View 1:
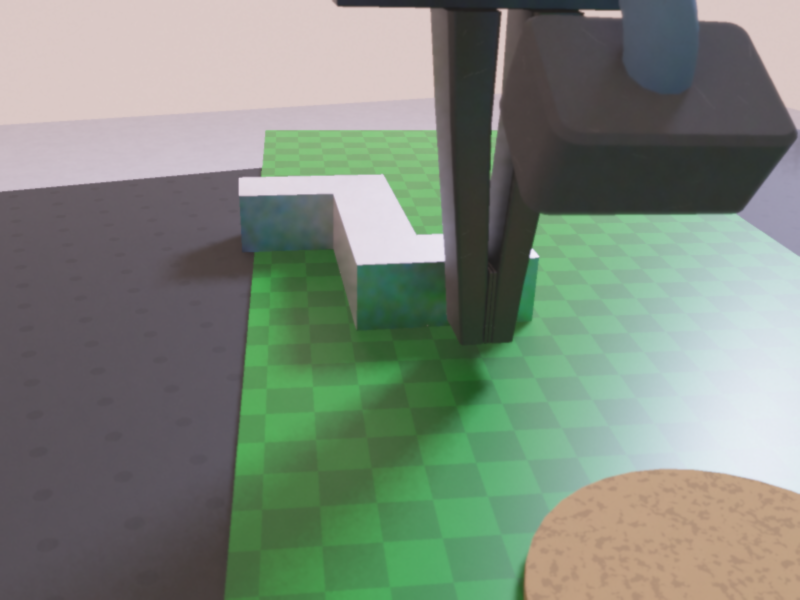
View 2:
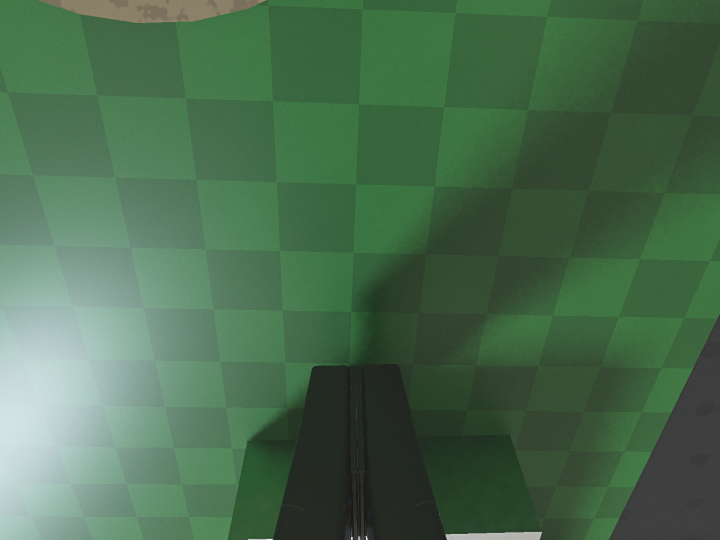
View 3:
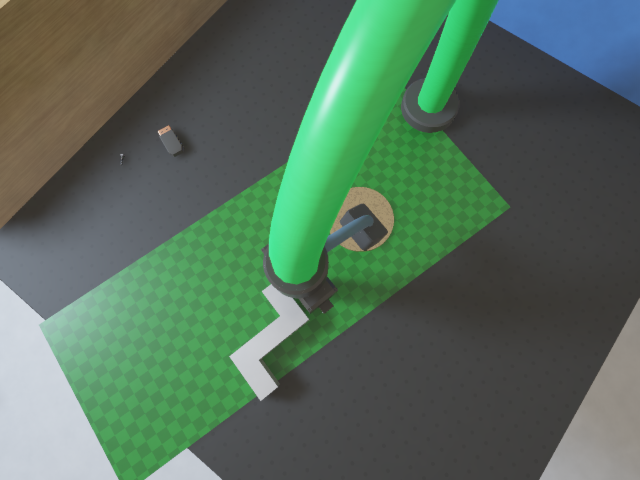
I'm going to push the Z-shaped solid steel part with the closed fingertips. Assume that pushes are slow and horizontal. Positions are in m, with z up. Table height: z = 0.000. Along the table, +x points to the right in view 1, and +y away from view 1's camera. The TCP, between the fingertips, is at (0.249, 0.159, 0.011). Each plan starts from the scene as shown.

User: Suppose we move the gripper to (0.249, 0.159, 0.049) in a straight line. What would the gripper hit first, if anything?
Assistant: Nothing

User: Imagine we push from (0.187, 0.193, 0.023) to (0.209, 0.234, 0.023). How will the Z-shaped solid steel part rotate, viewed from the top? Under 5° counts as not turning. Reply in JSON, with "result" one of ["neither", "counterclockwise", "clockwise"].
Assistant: {"result": "counterclockwise"}

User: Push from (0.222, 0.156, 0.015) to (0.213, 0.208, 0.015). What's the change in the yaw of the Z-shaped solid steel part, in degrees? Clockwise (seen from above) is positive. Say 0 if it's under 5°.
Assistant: 0

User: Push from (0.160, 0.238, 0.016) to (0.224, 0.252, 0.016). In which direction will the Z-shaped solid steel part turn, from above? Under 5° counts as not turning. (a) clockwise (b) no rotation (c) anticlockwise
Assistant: a

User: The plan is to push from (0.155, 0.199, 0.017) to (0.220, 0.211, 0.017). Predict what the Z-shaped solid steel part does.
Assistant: It slides, and turns counterclockwise by about 25° (seen from above).

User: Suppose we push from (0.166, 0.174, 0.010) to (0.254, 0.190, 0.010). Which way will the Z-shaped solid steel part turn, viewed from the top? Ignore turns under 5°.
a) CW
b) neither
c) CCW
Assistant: c

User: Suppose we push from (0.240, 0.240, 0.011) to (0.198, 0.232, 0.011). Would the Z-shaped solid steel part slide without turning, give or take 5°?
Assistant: Yes.

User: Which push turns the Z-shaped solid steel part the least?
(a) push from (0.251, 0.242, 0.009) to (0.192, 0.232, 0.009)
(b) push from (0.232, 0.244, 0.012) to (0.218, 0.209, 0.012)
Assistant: (a)

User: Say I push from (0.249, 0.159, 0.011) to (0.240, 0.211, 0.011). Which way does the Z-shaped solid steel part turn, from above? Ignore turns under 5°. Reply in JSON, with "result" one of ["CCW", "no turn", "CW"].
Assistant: {"result": "CCW"}

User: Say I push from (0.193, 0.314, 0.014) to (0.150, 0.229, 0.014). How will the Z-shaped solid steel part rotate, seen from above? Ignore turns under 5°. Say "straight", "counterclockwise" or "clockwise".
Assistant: counterclockwise

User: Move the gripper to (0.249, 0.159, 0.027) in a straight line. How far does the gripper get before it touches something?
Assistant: All the way
